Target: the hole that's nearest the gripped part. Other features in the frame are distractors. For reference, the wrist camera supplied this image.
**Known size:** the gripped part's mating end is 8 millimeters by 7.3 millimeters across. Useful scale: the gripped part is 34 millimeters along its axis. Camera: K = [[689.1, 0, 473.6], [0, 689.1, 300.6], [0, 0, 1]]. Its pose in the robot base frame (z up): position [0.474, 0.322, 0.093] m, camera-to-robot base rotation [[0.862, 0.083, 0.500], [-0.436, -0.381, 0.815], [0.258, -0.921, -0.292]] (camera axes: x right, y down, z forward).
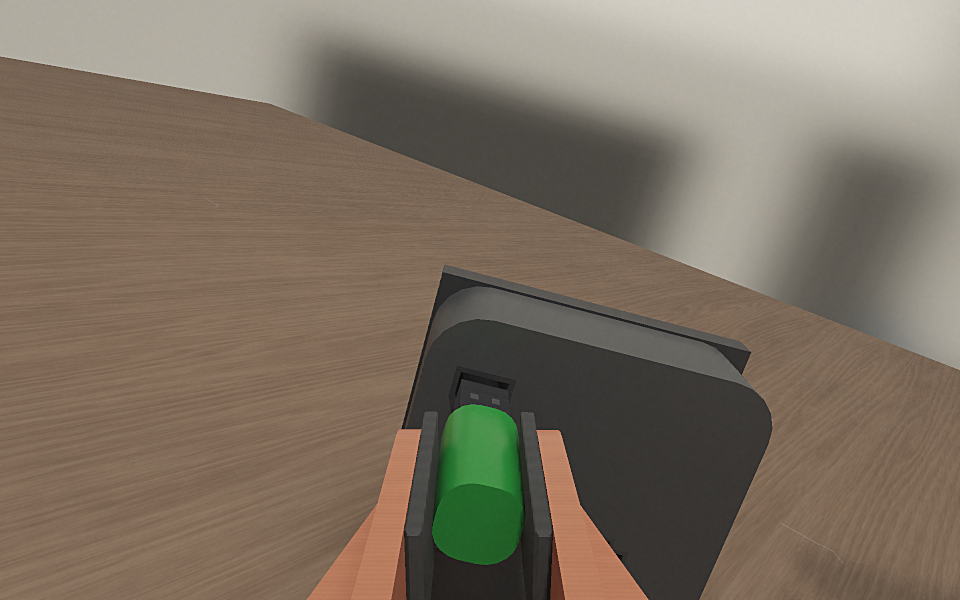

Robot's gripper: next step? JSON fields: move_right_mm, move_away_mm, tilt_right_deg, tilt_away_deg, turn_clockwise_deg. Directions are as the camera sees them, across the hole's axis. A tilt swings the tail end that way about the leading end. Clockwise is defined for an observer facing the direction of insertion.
{"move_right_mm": 0.0, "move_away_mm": 0.0, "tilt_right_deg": 0, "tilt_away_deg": 0, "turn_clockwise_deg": 0}
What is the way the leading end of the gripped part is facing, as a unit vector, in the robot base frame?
[0.46, 0.89, 0.00]
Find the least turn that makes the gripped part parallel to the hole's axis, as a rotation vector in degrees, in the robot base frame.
[0, 0, 0]
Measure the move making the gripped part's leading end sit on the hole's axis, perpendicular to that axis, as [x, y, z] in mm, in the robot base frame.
[0.0, 0.0, 0.0]
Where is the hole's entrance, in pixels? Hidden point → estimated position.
(479, 398)
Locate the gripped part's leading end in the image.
(479, 403)
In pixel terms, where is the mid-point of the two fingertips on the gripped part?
(478, 460)
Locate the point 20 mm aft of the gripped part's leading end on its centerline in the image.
(478, 466)
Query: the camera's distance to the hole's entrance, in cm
11.9 cm
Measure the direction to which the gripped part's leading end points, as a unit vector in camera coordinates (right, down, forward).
[0.01, -0.30, 0.95]
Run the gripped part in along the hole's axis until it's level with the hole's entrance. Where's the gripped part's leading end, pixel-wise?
(479, 397)
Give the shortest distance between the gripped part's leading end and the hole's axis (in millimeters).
0
